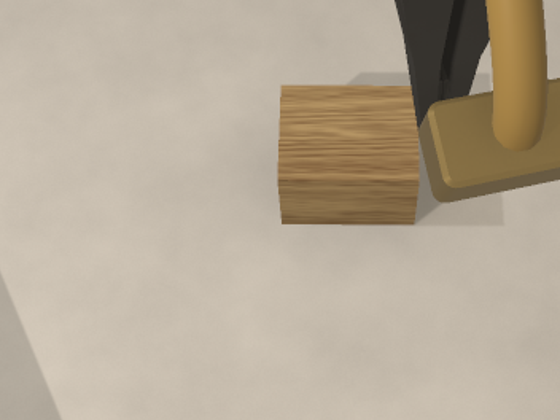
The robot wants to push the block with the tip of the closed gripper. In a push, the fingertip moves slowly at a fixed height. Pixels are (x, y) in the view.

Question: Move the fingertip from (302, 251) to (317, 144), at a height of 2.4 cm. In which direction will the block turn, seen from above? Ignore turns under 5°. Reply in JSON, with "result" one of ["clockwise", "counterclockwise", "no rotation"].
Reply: {"result": "clockwise"}
